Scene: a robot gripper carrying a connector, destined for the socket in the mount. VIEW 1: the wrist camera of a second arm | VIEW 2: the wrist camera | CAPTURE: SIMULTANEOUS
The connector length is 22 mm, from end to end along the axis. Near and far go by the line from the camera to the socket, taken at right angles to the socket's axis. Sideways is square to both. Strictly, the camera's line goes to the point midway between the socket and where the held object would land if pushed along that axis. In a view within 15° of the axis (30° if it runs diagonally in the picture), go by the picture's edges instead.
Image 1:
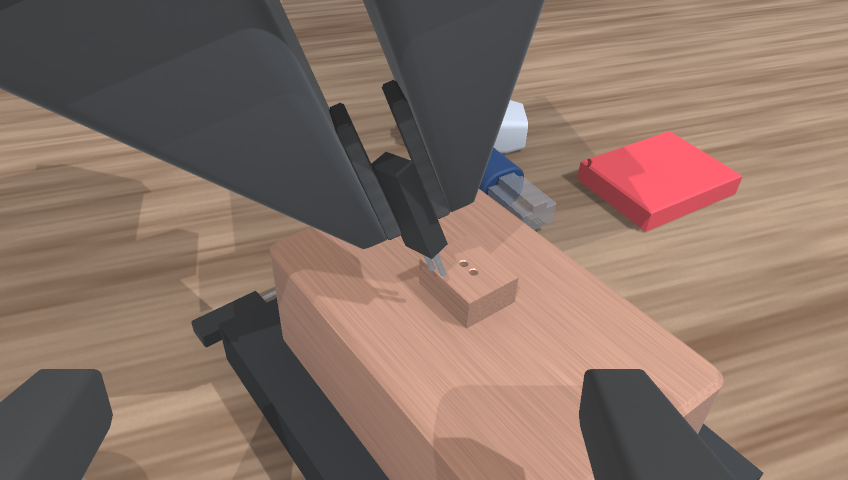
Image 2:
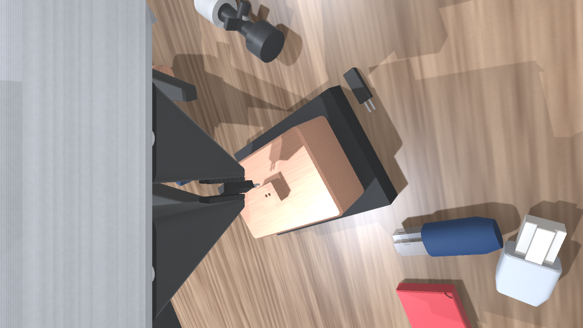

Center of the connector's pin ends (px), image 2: x=257, y=185
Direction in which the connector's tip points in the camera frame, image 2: [0.57, 0.00, 0.82]
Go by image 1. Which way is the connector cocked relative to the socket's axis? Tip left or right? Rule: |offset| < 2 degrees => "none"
Right
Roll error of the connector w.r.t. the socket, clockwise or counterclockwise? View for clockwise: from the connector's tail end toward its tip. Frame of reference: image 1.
Counterclockwise
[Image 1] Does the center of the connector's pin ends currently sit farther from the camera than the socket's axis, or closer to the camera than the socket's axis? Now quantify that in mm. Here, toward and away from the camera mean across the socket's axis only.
Closer, 4.5 mm
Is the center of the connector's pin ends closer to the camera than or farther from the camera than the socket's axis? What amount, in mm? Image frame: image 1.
Closer, 4.5 mm
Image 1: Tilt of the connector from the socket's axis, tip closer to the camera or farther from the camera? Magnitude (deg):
Farther, 4 degrees
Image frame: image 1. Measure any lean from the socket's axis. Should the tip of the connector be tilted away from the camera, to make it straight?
No
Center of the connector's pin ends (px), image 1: x=437, y=271
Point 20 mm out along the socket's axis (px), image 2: x=238, y=213
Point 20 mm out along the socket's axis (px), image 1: x=478, y=166
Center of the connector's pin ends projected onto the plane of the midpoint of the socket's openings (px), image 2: x=261, y=183
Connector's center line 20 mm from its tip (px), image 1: x=395, y=173
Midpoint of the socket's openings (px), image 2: x=267, y=195
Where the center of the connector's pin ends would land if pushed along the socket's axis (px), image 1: x=437, y=283
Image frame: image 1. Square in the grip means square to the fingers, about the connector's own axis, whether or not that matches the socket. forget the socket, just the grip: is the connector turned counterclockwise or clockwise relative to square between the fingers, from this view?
counterclockwise
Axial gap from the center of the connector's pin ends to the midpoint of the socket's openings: 2.7 mm
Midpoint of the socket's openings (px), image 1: x=468, y=267
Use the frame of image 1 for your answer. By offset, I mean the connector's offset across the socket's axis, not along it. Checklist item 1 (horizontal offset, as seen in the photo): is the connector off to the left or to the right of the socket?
Left
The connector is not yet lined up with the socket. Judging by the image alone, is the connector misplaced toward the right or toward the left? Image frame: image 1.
Toward the left
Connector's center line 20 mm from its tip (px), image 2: x=226, y=188
